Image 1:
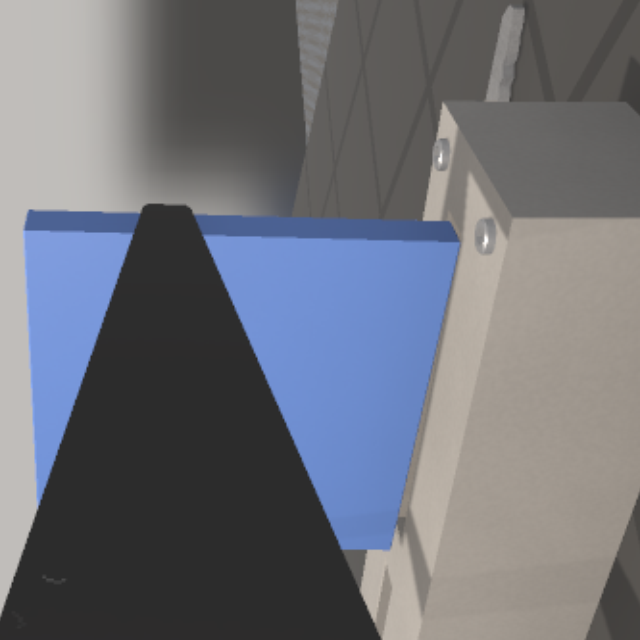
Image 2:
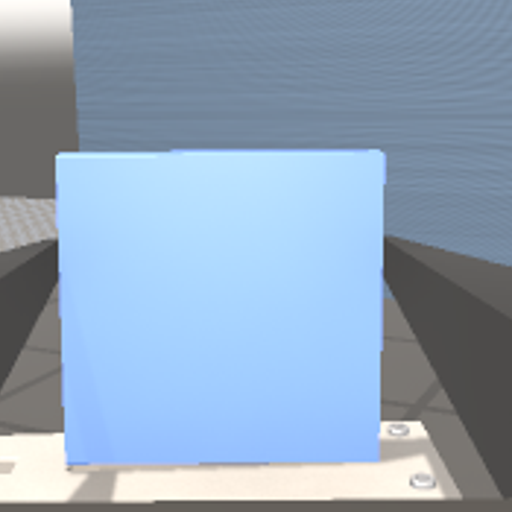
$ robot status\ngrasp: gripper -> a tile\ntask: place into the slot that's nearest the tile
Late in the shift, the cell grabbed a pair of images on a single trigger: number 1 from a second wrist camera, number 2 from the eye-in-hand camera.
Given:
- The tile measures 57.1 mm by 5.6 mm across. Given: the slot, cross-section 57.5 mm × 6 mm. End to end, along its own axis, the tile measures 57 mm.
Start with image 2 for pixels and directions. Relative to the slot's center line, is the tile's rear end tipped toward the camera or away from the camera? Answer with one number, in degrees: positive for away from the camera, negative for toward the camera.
0
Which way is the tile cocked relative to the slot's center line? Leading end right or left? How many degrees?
2 deg left
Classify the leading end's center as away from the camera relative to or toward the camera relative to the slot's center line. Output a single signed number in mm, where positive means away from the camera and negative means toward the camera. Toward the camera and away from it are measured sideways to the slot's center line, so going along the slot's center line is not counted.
-1.8
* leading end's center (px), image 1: [418, 401]
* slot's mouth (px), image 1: [422, 393]
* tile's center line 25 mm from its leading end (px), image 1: [249, 396]
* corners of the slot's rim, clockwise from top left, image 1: [449, 212], [459, 234], [399, 544], [392, 517]
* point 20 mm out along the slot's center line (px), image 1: [288, 393]
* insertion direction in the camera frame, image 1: [1.00, 0.00, 0.00]
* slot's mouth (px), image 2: [222, 458]
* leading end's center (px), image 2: [222, 457]
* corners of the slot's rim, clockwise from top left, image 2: [71, 456], [373, 446], [378, 459], [66, 470]
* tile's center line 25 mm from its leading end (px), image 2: [221, 326]
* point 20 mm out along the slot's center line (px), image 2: [218, 355]
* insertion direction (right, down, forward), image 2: [0.04, 0.99, 0.14]
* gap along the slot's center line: 1.0 mm
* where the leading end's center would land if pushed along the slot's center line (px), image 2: [222, 462]
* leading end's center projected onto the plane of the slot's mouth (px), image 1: [424, 401]
